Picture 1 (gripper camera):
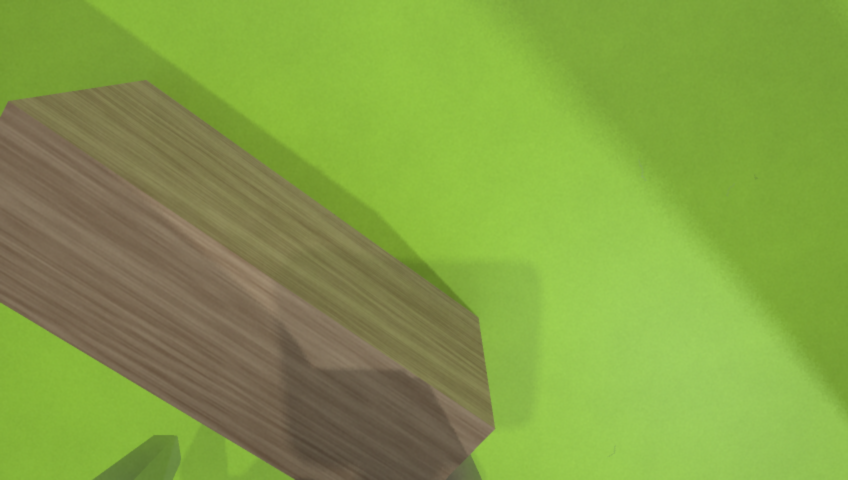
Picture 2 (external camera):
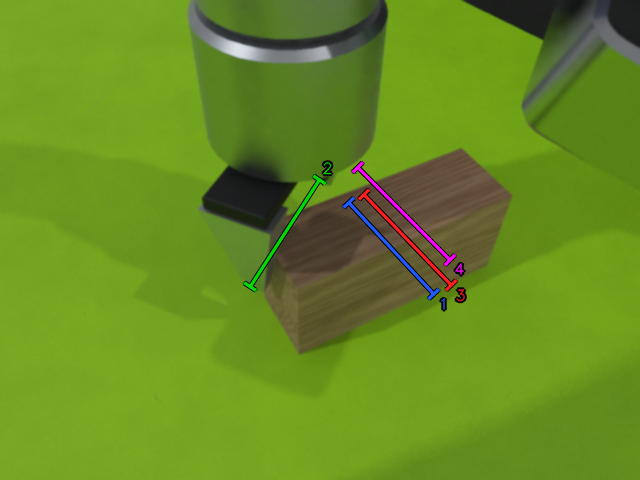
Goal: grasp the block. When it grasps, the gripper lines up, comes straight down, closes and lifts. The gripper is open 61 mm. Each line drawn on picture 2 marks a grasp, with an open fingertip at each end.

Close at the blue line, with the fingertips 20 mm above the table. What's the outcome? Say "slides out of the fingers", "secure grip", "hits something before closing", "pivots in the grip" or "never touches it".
secure grip
